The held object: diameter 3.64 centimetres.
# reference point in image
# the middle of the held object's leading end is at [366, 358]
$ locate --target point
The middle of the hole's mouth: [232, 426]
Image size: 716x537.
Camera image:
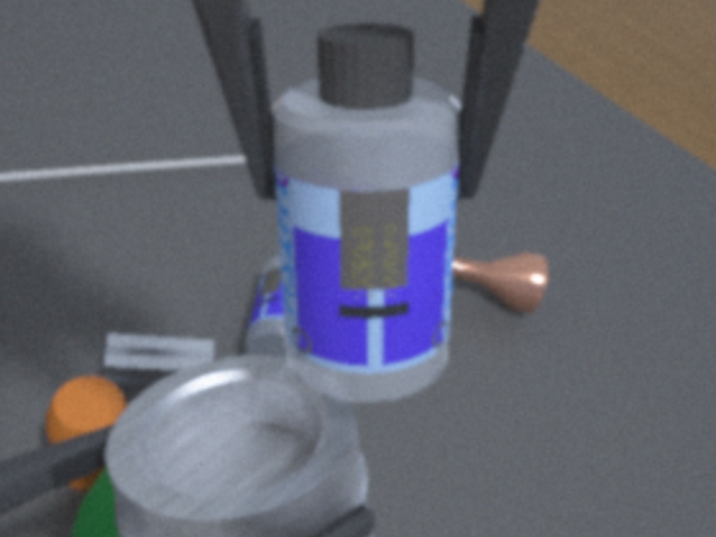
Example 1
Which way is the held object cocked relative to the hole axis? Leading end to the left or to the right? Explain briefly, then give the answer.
Leading end at [366, 358]
50 mm back along its center line: [365, 150]
If it were straight, that would be at [351, 151]
The difference has a component of 13.8 px to the right
At about 4.99 px/mm, that's 13.8 / 4.99 = 2.8 mm
Its back end leans asin(2.8 / 50) = 3° that way, so its leading end points to the left
Answer: Left

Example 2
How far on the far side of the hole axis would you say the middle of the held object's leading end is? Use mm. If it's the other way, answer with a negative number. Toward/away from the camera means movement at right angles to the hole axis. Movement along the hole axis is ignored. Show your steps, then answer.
Leading end at [366, 358], hole at [232, 426]
Gap along the axis ≈ 9.9 mm
Pushed straight in, it lands at [368, 393]
Its miss has a component of 14.9 px further from the camera
Scale that way ≈ 2.73 px/mm
Offset = 14.9 / 2.73 = 5.5 mm
Answer: 5.5

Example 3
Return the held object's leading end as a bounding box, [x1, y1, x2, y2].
[296, 321, 437, 402]

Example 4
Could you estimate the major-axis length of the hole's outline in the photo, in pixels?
181 px

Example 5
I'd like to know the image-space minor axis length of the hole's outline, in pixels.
113 px

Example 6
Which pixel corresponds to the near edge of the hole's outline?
[232, 489]

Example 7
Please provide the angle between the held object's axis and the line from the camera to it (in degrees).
55°

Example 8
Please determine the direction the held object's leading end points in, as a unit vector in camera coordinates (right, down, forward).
[0.02, 0.89, 0.46]
